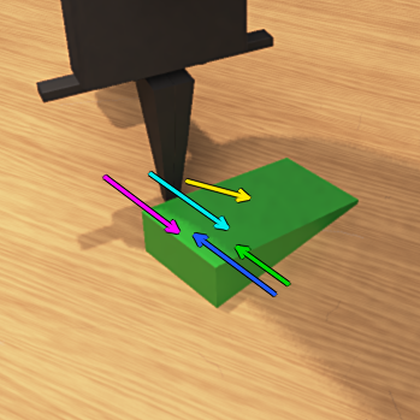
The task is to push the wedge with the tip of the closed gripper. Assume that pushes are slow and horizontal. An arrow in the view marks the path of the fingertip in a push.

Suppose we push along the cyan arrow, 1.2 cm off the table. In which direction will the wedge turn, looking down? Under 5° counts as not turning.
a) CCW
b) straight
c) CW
a
